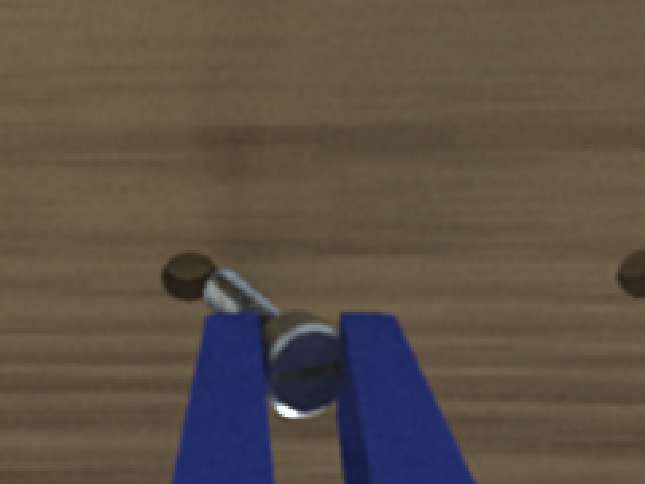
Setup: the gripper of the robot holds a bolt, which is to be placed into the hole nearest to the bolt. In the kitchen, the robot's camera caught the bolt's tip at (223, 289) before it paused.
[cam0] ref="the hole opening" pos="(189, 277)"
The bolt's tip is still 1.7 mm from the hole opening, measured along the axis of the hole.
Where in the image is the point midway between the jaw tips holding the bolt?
(295, 349)

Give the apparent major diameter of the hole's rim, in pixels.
57 px

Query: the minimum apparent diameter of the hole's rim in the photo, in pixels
50 px

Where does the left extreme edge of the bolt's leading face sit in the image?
(202, 294)

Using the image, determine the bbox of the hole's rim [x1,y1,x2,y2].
[161, 252, 218, 301]

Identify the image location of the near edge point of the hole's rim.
(188, 251)

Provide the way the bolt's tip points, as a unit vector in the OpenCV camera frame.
[-0.33, -0.12, 0.94]

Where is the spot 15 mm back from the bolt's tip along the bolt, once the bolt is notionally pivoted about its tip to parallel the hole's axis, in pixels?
(232, 393)

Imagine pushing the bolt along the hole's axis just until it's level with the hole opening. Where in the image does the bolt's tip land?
(222, 279)

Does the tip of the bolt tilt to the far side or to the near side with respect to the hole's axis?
far side

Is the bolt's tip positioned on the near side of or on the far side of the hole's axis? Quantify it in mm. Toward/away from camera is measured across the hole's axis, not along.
far side, 0.4 mm

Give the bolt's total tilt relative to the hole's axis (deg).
22 degrees
